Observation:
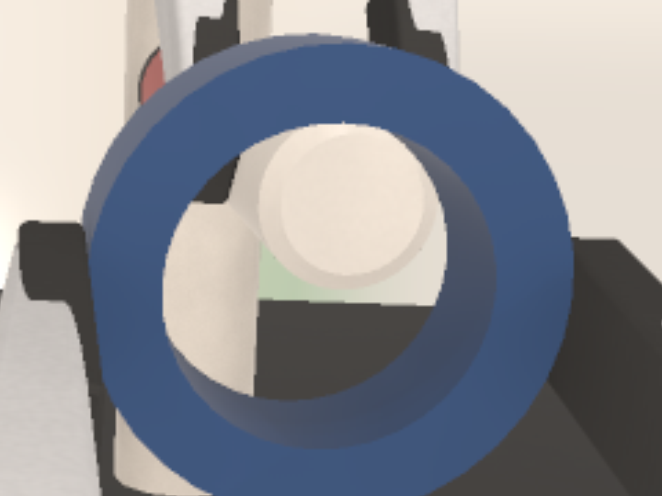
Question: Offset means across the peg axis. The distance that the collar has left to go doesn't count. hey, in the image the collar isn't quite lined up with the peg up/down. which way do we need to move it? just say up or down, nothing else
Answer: up
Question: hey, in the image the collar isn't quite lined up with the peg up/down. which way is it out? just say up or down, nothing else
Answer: down
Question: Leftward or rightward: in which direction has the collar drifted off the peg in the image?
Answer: Leftward
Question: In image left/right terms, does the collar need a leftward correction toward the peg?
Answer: No
